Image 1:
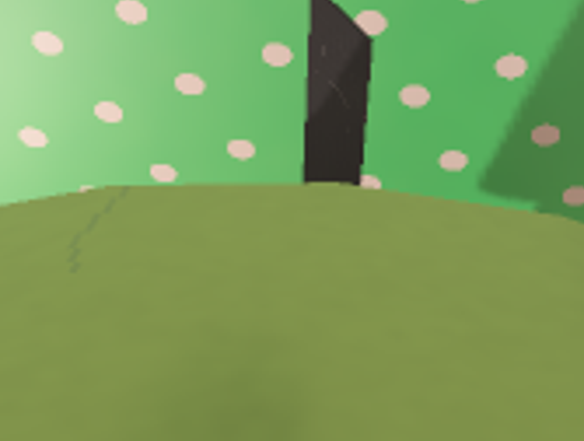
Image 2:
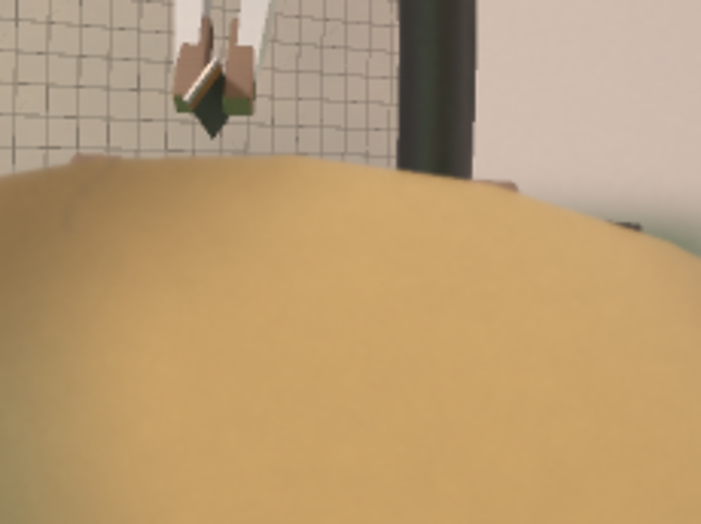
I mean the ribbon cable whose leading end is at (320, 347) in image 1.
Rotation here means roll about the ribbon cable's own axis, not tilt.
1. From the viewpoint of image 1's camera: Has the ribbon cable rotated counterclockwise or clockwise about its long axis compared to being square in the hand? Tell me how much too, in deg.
counterclockwise, 31.9°
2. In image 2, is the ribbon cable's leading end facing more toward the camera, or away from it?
toward
